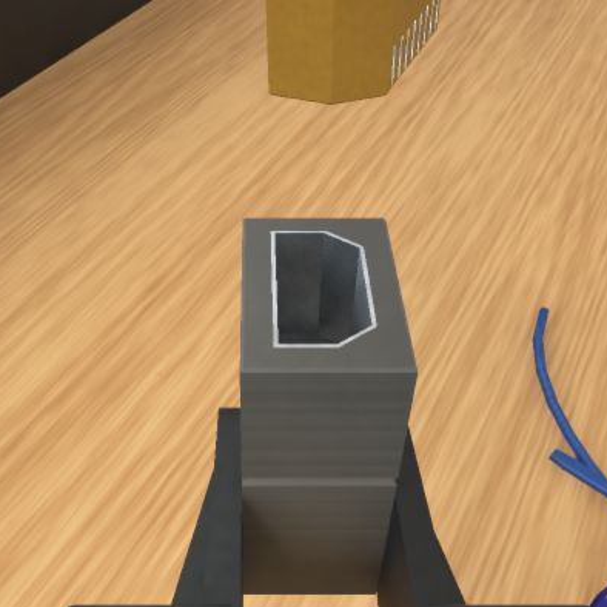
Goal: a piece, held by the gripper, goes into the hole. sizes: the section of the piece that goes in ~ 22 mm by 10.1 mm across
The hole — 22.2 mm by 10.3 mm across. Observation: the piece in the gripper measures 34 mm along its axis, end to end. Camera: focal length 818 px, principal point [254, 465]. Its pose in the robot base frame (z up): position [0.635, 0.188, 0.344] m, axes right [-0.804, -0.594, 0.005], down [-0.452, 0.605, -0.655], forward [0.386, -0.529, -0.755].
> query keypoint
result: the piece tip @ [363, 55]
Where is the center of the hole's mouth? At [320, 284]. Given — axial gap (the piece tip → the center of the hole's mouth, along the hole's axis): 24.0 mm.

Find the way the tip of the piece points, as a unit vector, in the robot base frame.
[-0.05, -0.02, -1.00]
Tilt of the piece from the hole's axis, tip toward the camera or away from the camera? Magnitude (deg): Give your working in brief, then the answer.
If it were straight, the piece would be seen about 70° from end-on
It's seen about 68° from end-on
Its tail end leans 70 - 68 = 2° toward the camera, so its tip points away from the camera
Final answer: away, 2°
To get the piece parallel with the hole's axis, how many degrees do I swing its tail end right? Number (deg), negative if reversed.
+2
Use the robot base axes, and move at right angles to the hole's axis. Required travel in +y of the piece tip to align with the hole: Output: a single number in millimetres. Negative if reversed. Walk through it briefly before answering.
Move right ≈ -2.5 mm, along [-0.87, -0.50, 0.01]
Move away from the camera ≈ -3.5 mm, along [0.50, -0.86, -0.04]
y: -2.5 × -0.5 + -3.5 × -0.86 = 4.3 mm
Final answer: +4.3
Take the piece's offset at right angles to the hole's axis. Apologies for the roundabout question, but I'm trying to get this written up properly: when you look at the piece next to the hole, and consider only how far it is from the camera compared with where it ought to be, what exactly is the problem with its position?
It's too far from the camera
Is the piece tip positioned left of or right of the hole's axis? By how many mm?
right, 2.5 mm
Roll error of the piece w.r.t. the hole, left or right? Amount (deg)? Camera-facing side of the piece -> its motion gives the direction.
left, 25°
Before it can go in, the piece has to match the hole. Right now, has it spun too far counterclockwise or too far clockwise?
clockwise
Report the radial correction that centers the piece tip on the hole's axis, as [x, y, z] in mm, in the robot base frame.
[0.4, 4.3, 0.1]
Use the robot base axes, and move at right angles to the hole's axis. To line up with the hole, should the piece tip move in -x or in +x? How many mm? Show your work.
Move right ≈ -2.5 mm, along [-0.87, -0.50, 0.01]
Move away from the camera ≈ -3.5 mm, along [0.50, -0.86, -0.04]
x: -2.5 × -0.87 + -3.5 × 0.5 = 0.4 mm
Final answer: +x, 0.4 mm
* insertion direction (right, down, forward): [0.00, 0.69, 0.73]
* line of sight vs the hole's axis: 56°
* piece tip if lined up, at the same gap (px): [336, 68]
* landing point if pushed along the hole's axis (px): [343, 269]
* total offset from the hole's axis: 4.3 mm
